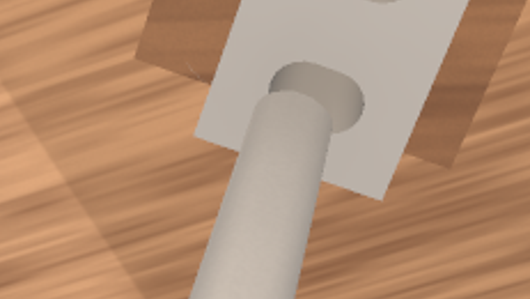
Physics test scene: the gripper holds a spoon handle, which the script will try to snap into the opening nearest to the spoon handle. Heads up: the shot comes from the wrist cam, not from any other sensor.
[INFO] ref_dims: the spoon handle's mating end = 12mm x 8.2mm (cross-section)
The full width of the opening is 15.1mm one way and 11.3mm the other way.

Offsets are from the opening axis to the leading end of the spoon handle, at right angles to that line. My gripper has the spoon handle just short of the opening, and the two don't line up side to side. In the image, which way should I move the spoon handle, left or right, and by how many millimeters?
Right, 2.5 mm
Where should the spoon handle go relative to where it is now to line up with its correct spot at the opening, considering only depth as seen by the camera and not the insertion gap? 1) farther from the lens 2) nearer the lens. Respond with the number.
1
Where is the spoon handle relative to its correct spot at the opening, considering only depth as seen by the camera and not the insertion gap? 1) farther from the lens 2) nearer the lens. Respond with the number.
2
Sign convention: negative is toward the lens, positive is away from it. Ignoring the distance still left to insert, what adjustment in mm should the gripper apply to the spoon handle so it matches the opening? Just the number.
1.0
